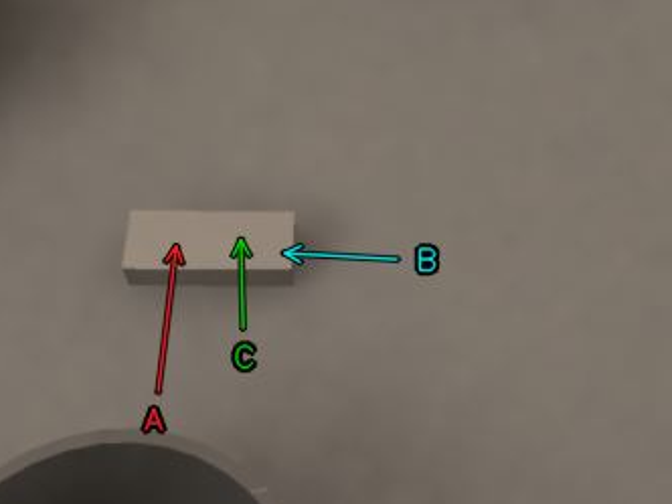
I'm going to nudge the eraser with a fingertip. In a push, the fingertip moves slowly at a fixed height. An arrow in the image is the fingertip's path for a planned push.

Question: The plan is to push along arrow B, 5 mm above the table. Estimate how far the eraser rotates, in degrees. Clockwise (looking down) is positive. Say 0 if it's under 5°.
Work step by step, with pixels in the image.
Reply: The push goes from (397, 259) to (284, 253).
In the image, it goes mostly left.
The center of mass is at (212, 248).
The push's line passes through the center of mass.
Pushing left, through the center of mass, slides it with almost no turn.
Answer: 0
